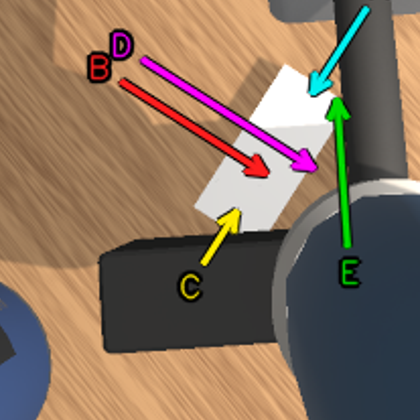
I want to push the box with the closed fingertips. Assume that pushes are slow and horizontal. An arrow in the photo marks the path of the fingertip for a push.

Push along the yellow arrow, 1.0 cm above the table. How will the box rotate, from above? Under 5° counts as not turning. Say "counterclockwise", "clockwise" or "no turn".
no turn

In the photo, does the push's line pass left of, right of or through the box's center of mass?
Through it

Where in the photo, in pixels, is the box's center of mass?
(272, 155)

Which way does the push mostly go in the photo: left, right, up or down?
up

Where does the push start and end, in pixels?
From (204, 262) to (235, 212)
